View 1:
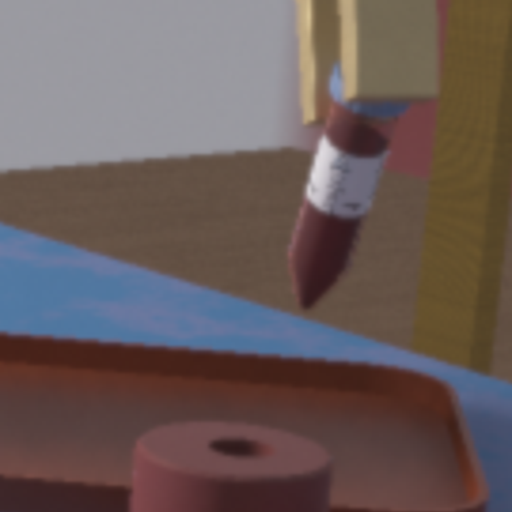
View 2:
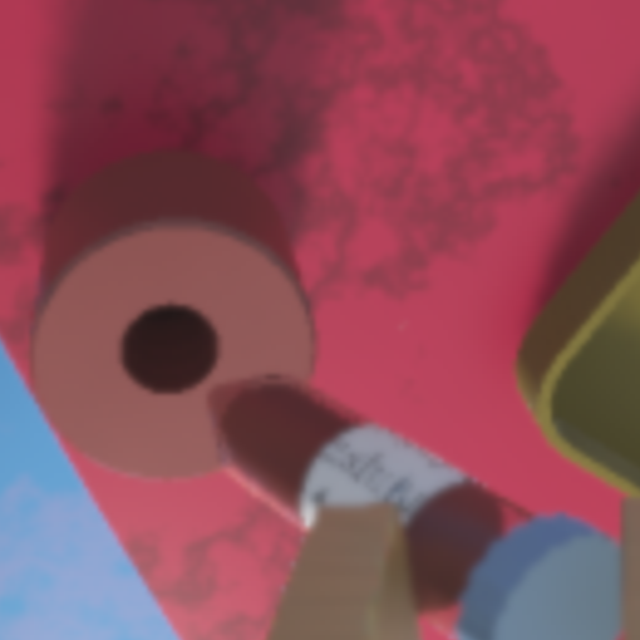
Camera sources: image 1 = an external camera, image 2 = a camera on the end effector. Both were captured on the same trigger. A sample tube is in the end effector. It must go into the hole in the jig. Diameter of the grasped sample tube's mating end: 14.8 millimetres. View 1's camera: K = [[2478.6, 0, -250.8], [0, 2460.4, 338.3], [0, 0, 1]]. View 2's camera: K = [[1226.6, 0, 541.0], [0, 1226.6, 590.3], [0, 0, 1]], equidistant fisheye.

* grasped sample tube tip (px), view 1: (305, 307)
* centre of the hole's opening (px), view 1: (241, 448)
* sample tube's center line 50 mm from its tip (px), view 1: (357, 137)
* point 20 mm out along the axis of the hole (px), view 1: (248, 370)
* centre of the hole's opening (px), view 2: (169, 349)
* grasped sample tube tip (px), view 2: (218, 397)
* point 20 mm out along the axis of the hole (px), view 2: (175, 409)
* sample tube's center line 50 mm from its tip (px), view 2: (452, 550)
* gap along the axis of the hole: 38 mm
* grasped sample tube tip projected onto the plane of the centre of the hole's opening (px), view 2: (201, 283)
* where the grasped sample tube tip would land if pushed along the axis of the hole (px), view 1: (290, 457)
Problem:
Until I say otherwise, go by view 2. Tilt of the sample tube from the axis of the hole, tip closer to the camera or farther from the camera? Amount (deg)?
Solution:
farther, 5°
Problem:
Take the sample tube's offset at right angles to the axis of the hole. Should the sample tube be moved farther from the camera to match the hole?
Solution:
Yes
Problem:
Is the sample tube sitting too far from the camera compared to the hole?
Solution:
No
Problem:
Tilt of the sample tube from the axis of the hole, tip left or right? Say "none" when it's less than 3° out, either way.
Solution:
left
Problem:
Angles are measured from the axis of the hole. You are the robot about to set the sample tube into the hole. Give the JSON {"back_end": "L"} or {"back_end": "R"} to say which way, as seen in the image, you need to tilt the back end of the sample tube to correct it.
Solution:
{"back_end": "L"}
